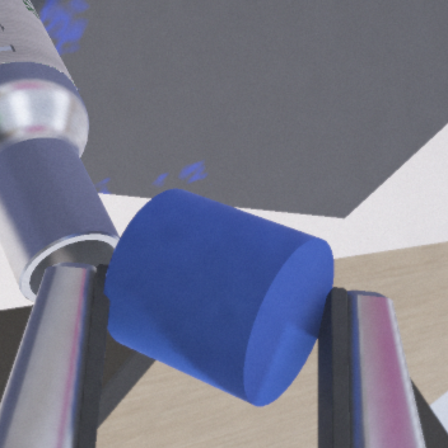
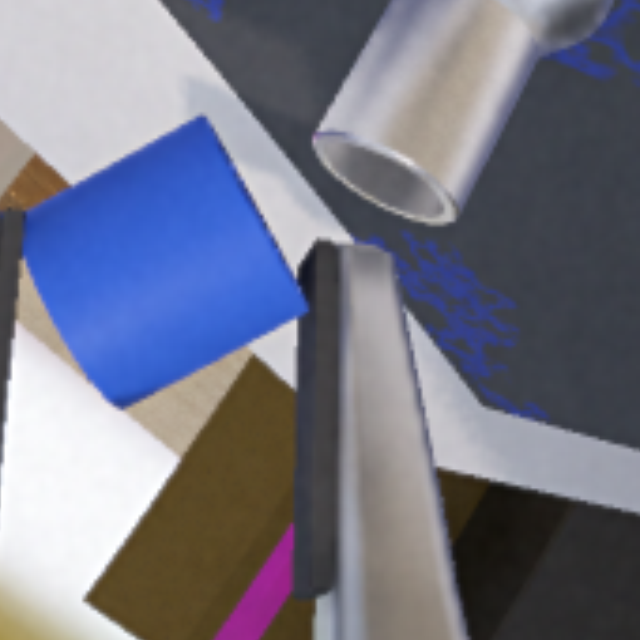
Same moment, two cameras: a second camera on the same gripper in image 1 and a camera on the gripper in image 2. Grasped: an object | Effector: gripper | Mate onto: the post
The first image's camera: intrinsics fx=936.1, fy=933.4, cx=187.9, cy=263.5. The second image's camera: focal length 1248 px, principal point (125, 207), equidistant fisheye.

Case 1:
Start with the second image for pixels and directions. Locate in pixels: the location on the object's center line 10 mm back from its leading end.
(158, 265)

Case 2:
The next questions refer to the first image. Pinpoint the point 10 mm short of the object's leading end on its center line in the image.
(224, 295)

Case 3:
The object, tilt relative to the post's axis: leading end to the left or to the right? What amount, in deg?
34° left

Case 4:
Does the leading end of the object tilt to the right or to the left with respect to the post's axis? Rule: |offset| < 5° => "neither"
Left

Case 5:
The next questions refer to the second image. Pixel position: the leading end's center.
(258, 211)

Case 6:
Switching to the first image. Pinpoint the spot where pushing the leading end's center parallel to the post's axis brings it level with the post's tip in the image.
(132, 226)

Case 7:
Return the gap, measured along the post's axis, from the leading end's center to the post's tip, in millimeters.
6.6

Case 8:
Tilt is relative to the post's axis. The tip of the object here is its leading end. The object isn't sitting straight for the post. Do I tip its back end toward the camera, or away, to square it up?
Away

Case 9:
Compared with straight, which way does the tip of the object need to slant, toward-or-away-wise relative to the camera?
Toward the camera

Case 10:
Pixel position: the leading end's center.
(153, 267)

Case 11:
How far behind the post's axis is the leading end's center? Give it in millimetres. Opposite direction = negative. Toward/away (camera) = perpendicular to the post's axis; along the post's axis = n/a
-3.0

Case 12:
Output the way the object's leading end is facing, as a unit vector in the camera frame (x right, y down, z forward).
[-0.82, -0.33, 0.47]

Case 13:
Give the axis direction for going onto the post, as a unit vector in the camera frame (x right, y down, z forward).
[-0.41, -0.75, 0.51]

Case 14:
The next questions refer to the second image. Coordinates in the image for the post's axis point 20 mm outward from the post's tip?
(269, 384)

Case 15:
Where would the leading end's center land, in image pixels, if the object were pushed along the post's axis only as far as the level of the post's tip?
(294, 149)

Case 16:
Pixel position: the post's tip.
(383, 180)

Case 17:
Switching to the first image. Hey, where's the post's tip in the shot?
(73, 270)

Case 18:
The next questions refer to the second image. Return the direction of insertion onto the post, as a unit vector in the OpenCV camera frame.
[0.51, -0.84, 0.20]

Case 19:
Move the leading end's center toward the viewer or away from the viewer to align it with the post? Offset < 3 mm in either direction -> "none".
Toward
